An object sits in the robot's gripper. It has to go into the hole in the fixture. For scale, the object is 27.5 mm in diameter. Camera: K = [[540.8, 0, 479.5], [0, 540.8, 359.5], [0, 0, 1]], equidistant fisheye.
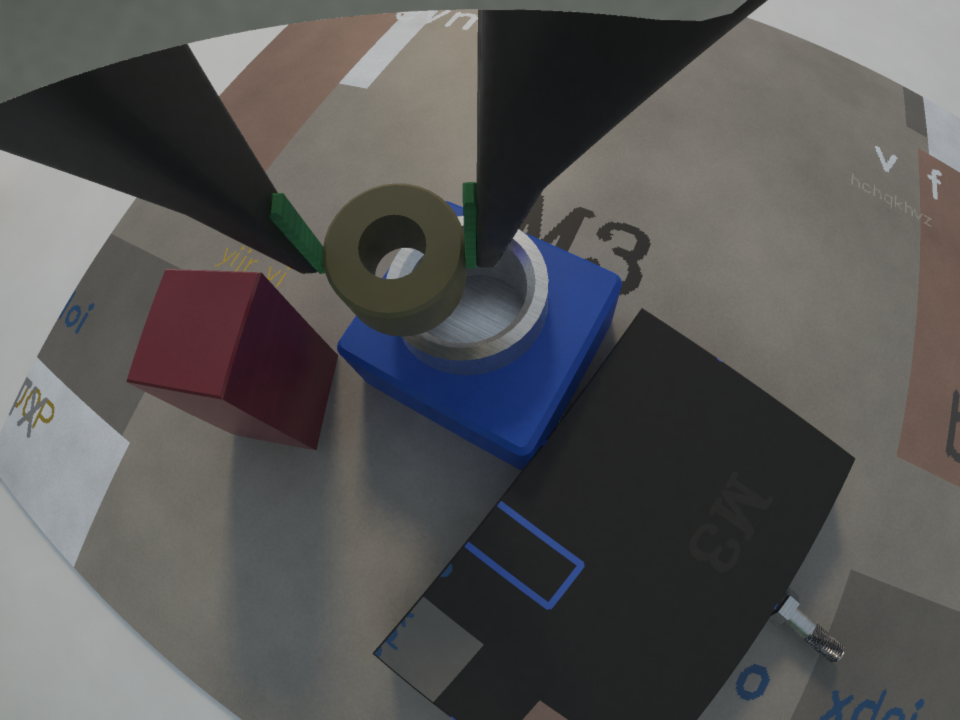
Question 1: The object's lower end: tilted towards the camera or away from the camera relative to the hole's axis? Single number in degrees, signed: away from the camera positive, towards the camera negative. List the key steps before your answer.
Lower end at [404, 275]
10 mm back along its center line: [397, 260]
If it were straight, that would be at [392, 251]
The difference has a component of 9.5 px towards the camera
At about 4.01 px/mm, that's 9.5 / 4.01 = 2.4 mm
Its back end leans asin(2.4 / 10) = 14° that way, so its lower end points away from the camera
So: 14
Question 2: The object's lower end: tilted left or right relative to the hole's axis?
Left
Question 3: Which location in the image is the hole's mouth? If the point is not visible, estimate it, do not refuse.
[465, 282]
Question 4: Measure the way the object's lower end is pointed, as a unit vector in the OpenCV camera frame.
[-0.01, 0.15, 0.99]
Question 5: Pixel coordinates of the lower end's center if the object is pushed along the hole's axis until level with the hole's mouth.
[415, 299]
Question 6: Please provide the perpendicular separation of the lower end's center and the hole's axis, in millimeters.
12.5
